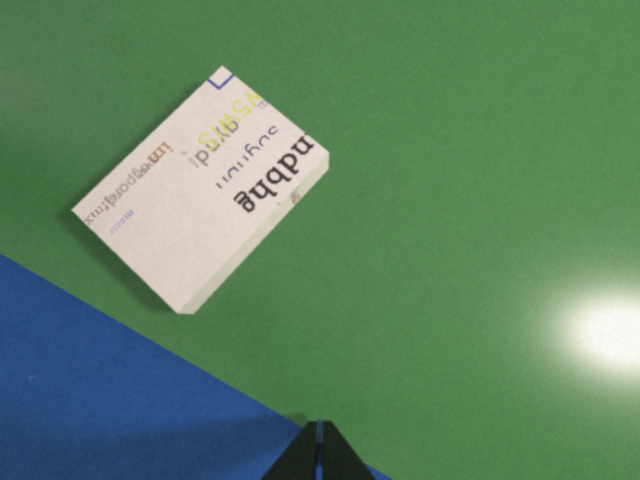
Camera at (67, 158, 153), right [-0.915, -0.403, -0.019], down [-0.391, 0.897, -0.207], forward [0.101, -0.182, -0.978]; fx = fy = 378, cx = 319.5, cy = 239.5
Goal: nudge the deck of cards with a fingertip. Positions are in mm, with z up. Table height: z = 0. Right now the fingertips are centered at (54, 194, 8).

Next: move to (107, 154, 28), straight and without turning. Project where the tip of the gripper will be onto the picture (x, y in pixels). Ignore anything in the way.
(222, 258)

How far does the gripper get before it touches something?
All the way
